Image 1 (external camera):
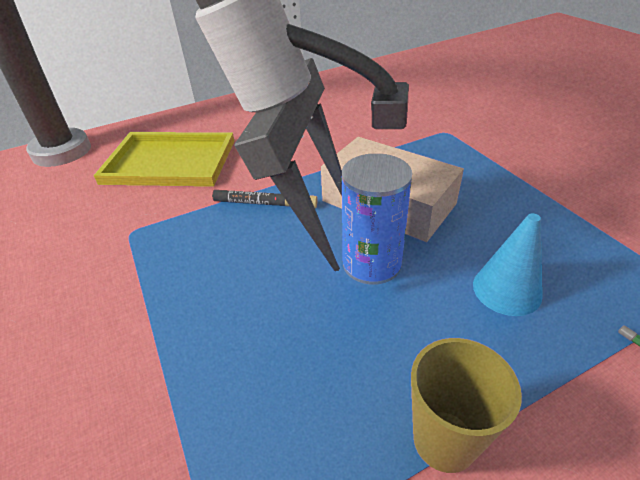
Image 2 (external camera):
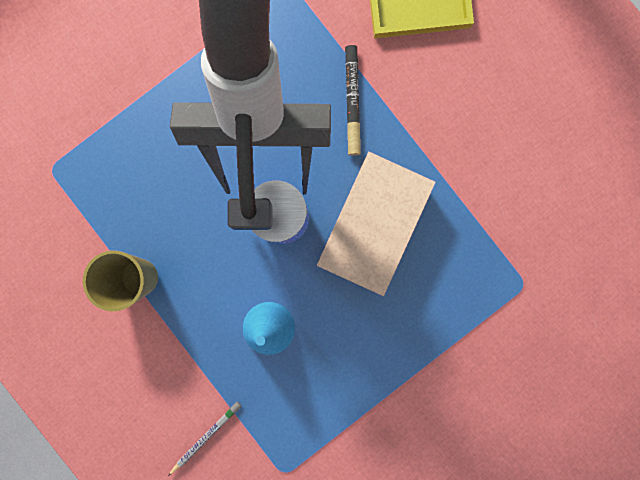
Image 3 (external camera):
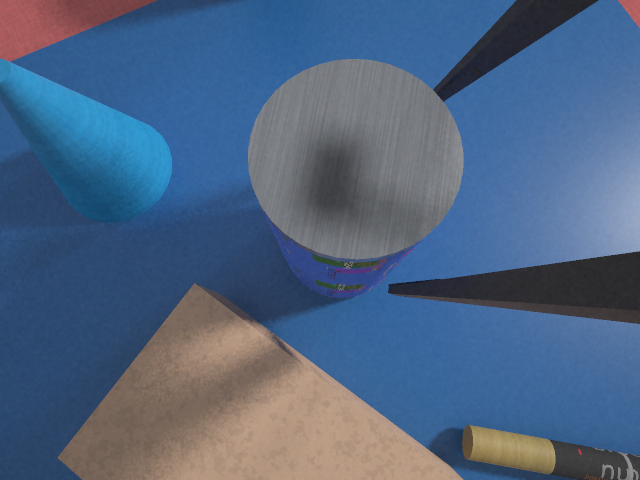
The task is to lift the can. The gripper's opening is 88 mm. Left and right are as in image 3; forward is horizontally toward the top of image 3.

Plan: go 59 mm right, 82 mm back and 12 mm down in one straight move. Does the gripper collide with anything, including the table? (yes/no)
no
